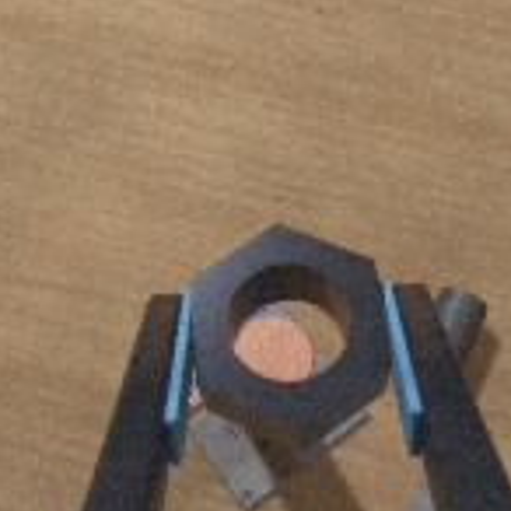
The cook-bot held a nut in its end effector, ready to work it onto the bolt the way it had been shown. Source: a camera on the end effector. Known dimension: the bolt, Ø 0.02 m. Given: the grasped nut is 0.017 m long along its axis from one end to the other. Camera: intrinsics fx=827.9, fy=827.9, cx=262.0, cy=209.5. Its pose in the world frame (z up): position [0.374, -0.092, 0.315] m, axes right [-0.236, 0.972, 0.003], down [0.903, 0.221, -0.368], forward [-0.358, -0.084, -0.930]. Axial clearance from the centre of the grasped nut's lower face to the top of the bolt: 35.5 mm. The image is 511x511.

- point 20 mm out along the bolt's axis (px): (274, 336)
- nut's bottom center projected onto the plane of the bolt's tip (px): (284, 385)

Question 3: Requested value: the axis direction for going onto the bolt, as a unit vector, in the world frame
[0.00, 0.00, -1.00]

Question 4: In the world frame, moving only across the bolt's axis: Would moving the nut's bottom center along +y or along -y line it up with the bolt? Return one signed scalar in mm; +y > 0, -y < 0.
-4.2

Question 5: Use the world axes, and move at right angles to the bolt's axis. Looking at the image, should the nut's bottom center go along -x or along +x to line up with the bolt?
-x
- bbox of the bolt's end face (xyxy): [233, 317, 312, 396]
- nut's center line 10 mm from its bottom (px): (289, 334)
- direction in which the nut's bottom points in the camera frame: [0.04, 0.48, 0.88]

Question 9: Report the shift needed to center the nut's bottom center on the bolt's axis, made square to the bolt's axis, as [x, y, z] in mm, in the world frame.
[-5.9, -4.2, 0.0]

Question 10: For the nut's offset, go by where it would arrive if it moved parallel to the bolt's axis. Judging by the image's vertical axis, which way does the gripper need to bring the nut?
Up

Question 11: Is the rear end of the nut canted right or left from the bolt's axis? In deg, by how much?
3 degrees left

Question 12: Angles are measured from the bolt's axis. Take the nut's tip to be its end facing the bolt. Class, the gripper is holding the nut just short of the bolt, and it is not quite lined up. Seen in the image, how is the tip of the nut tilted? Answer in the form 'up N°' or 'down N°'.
down 7°

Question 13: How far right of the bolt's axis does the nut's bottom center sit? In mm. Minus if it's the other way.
2.7
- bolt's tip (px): (272, 355)
